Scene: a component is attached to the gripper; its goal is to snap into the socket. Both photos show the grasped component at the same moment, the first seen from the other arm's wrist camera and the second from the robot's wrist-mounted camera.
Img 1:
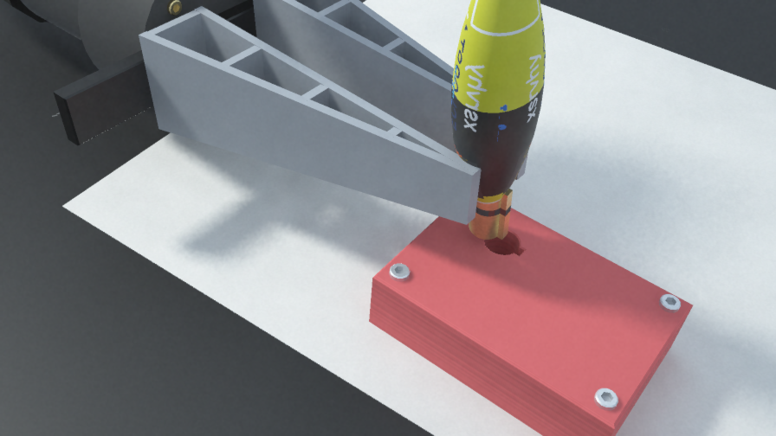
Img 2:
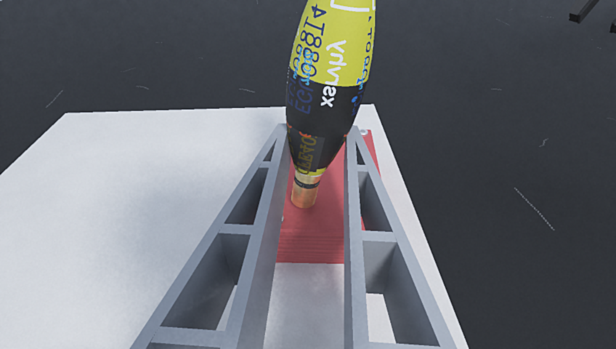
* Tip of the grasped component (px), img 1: (486,226)
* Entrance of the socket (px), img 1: (501,241)
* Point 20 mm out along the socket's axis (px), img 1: (513,192)
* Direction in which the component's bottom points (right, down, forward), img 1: [0.05, 0.62, 0.78]
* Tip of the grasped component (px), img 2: (303,199)
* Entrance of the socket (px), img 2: (302,194)
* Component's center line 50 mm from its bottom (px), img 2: (323,95)
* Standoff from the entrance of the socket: 3 mm
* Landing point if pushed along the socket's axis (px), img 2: (303,203)
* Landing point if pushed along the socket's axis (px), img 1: (484,232)
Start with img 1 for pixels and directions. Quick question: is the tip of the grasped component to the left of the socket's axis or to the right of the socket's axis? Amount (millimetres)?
Left, 6 mm
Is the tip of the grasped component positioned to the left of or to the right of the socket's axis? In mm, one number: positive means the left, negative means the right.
6
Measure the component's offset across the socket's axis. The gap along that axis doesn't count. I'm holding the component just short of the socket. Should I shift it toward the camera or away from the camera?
I should shift it toward the camera.
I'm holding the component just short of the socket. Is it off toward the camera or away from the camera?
It's off away from the camera.
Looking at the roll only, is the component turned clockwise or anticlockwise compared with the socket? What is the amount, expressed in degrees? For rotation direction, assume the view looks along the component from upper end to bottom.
Clockwise, 1.4°
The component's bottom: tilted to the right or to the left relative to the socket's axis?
Right
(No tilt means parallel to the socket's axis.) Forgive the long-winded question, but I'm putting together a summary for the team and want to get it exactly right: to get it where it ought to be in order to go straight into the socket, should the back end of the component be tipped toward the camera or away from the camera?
Away
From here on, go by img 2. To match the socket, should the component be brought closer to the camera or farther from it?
Farther
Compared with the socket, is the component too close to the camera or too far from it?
Too close
